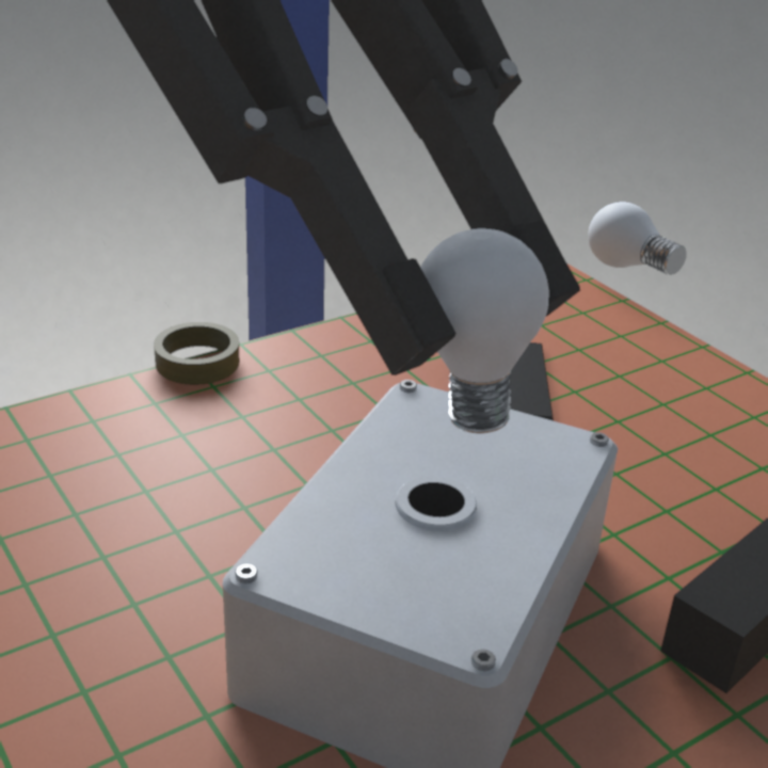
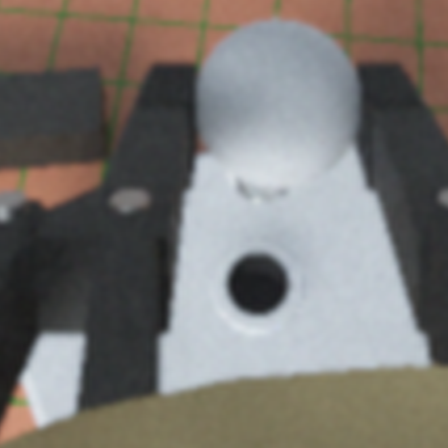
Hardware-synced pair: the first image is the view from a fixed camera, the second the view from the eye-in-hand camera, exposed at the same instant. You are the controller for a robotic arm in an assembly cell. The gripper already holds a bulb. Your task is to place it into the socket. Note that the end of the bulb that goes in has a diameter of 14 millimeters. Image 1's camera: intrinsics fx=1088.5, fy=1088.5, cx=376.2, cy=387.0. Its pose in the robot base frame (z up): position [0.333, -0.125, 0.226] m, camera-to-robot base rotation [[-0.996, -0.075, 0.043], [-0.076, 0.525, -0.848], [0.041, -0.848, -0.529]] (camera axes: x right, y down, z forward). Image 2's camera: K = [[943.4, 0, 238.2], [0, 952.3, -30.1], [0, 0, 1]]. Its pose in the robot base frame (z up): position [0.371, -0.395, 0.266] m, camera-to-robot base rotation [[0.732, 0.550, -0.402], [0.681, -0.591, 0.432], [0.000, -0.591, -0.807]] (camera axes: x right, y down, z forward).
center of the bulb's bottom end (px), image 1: (479, 418)
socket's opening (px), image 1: (436, 499)
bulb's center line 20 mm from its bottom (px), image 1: (480, 342)
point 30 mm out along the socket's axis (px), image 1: (445, 398)
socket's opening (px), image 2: (257, 283)
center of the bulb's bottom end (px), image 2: (261, 171)
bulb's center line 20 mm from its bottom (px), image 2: (271, 130)
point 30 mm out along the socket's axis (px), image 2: (260, 232)
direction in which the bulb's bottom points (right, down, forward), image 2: [-0.07, 0.55, 0.83]
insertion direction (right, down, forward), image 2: [0.00, 0.59, 0.81]
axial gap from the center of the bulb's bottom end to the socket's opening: 31 mm
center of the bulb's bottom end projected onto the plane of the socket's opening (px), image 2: (259, 229)
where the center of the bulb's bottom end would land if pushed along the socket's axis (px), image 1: (467, 525)
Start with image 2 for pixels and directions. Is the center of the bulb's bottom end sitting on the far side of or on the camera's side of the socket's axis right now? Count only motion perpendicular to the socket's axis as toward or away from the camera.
far side
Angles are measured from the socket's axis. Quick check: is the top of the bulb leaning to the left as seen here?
No.
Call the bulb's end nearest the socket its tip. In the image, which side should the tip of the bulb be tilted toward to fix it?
Right
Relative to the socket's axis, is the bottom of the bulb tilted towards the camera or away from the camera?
away
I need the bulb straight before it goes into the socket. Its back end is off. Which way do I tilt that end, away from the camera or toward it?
Away from the camera.
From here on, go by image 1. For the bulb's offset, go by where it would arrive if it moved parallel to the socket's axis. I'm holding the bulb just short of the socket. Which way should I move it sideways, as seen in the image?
Left.
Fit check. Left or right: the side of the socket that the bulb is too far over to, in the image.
Right
